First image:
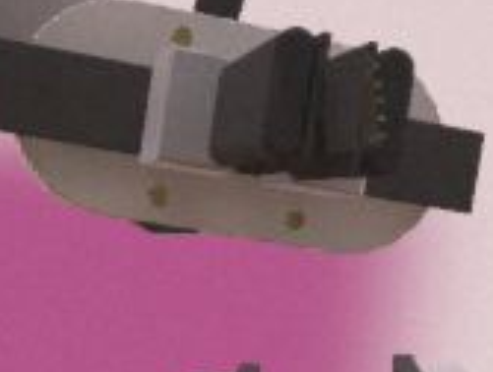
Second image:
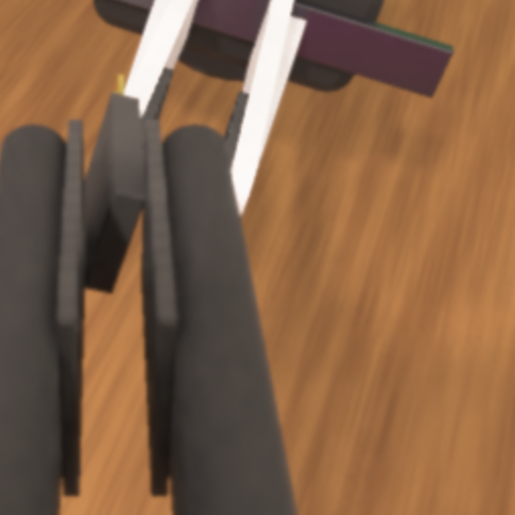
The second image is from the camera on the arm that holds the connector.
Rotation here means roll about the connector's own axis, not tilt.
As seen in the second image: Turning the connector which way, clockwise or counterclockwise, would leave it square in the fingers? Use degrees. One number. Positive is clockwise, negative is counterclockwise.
-15.0
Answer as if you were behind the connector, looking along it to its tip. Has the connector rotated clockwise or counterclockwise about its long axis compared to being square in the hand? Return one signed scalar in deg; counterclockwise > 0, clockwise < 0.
-15.0
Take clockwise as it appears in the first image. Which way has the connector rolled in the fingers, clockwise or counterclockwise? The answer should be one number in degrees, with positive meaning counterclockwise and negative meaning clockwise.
15.0
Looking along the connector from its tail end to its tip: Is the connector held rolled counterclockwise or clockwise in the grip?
Clockwise
